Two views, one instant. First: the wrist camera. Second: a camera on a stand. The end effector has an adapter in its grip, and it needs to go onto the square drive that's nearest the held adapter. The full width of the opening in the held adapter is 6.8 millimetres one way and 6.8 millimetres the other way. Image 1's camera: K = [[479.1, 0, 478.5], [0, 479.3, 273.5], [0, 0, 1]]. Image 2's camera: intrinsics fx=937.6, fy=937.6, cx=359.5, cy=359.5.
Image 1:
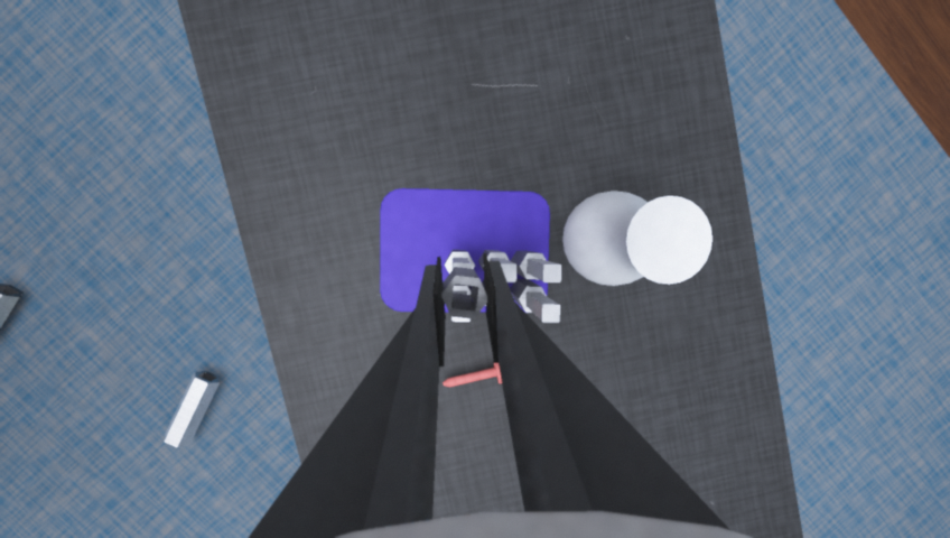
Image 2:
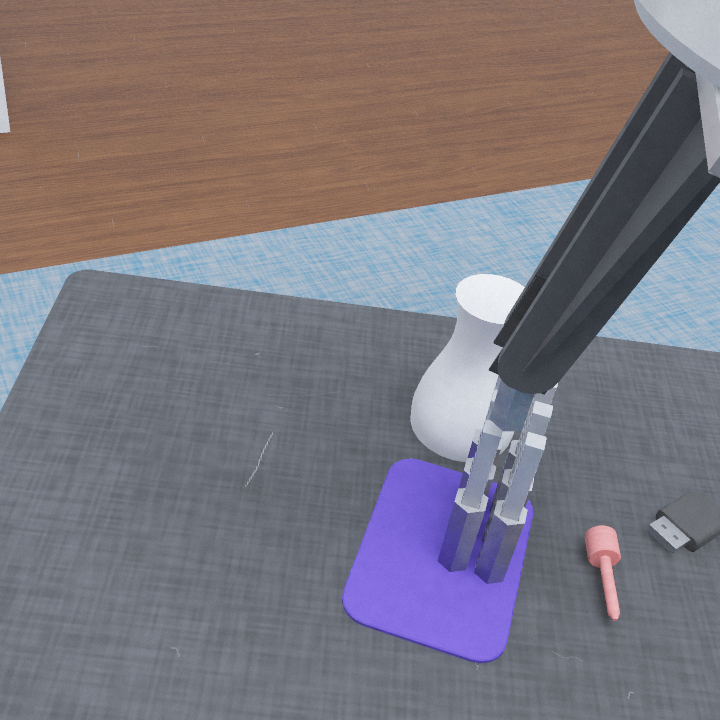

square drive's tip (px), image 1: (461, 272)
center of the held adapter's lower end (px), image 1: (462, 283)
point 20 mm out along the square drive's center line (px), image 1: (463, 277)
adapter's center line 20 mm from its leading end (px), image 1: (463, 290)
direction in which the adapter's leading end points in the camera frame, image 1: [-0.06, -0.08, 0.99]
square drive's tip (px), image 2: (493, 428)
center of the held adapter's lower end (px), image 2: (507, 419)
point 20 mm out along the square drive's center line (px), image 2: (507, 384)
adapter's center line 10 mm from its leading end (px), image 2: (515, 397)
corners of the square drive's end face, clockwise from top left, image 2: (486, 419), (504, 424), (501, 437), (482, 431)
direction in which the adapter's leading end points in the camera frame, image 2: [-0.12, 0.75, 0.65]
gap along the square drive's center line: 6 mm
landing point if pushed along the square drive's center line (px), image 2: (504, 431)
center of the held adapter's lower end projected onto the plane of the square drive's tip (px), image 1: (461, 282)
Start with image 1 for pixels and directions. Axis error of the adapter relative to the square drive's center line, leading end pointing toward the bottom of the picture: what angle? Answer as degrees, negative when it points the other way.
0
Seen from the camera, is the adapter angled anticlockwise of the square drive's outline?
No
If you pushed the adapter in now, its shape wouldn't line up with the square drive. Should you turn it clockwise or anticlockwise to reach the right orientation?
Turn it anticlockwise.
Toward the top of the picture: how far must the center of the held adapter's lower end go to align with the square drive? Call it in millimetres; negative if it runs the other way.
+4
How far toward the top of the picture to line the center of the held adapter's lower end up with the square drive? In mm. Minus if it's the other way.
+4
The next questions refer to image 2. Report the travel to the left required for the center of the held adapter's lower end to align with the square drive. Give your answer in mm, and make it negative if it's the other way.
+4
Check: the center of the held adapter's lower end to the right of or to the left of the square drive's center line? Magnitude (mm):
4 mm right
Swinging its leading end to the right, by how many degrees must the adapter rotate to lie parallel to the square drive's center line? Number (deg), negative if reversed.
0
